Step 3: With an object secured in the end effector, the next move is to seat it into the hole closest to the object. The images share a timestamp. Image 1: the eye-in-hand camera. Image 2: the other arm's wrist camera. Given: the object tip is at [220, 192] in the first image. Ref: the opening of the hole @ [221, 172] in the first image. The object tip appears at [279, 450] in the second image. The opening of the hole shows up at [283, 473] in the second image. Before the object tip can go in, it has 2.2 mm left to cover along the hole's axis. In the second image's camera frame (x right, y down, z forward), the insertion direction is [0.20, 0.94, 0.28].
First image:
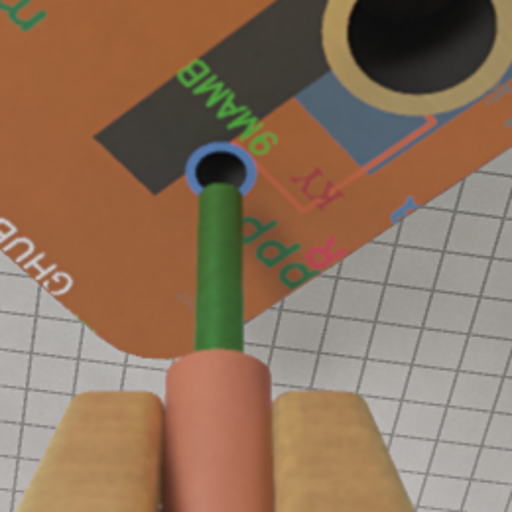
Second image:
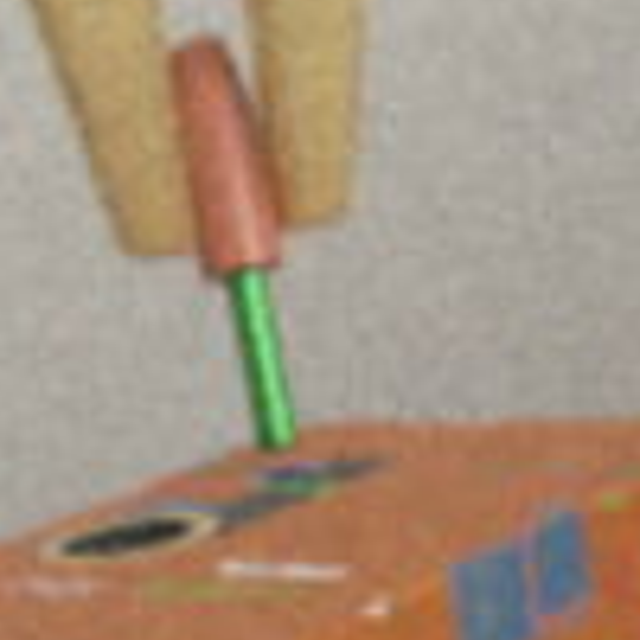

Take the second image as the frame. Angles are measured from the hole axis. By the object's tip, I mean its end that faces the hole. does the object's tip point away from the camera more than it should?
no
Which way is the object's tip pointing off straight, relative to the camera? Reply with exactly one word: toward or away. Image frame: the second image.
toward
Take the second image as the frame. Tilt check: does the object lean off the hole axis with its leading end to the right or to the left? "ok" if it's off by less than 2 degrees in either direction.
right
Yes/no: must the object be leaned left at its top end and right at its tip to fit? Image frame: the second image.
no
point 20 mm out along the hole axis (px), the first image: [217, 323]
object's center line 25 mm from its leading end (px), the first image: [217, 463]
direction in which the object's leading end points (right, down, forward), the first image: [0.00, -0.67, 0.74]
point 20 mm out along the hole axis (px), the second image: [252, 272]
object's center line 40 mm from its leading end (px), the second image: [199, 54]
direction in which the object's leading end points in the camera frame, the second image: [0.19, 0.98, -0.02]
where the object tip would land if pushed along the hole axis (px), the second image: [282, 472]
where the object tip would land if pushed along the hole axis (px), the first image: [221, 177]
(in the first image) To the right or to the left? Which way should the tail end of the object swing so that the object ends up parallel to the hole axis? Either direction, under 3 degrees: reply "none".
none
